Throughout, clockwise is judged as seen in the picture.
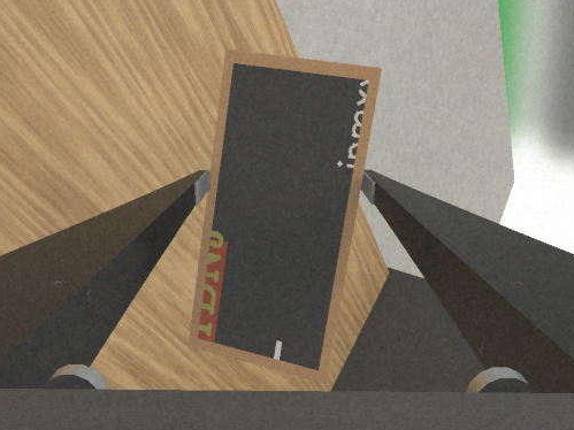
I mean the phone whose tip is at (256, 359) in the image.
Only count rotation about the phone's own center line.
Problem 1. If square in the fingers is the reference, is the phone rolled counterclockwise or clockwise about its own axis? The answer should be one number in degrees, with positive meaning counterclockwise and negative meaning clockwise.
-11
